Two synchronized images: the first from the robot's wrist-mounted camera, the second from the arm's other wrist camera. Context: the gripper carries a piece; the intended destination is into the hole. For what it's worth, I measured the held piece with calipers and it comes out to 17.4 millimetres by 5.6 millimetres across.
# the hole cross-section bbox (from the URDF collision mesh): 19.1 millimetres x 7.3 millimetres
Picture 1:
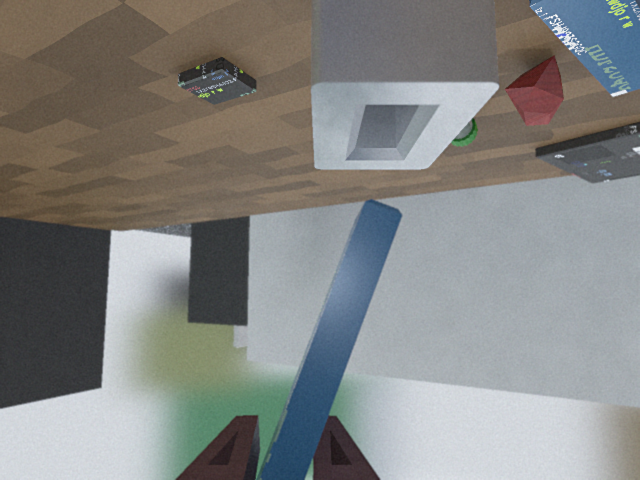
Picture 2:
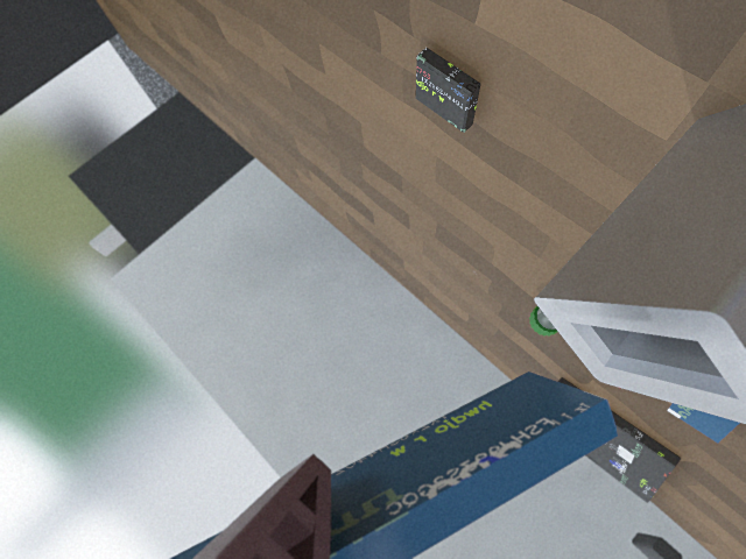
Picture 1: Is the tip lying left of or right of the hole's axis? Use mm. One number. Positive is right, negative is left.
-1.3
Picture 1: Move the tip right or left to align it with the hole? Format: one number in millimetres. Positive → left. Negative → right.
-1.3
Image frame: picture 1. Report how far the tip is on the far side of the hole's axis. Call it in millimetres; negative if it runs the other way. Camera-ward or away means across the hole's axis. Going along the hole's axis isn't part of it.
+5.1
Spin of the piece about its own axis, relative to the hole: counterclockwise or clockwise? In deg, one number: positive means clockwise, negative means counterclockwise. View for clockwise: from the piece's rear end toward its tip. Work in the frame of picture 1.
0
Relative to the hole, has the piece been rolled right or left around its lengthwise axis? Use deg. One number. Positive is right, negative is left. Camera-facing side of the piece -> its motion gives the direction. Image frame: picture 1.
0
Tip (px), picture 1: (377,212)
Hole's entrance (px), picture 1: (384,137)
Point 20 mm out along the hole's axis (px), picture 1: (386,268)
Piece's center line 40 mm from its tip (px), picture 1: (286,453)
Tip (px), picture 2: (572,397)
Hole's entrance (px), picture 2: (643,355)
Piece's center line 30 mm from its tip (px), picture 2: (400,493)
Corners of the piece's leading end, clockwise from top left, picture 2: (536,374), (607,400), (616,426), (543,396)
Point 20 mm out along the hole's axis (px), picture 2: (559,458)
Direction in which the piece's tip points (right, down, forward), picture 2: [0.89, -0.37, 0.25]
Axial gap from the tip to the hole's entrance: 10.7 mm
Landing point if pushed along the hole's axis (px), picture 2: (613,348)
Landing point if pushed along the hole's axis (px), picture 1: (376,149)
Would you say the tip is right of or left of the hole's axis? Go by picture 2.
Left
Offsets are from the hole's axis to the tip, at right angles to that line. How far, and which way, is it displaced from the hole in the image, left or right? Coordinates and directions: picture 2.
3.8 mm left
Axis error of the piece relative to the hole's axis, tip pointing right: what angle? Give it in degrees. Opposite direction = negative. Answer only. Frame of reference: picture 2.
+17
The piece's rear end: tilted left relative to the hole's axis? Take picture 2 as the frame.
Yes
